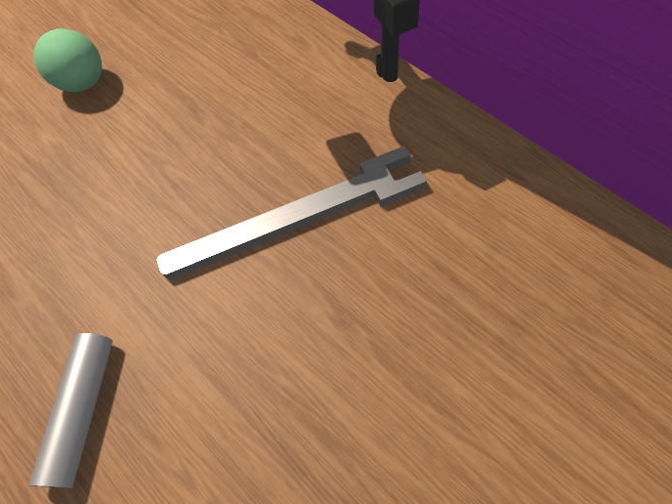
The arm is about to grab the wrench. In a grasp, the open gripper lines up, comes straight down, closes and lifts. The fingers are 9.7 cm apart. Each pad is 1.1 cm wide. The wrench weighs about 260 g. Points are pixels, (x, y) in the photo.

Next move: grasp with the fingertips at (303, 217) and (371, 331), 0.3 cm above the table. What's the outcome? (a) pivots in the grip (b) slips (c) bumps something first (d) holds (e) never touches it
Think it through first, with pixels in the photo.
Way in: a finger hits the wrench at (293, 215).
Answer: c
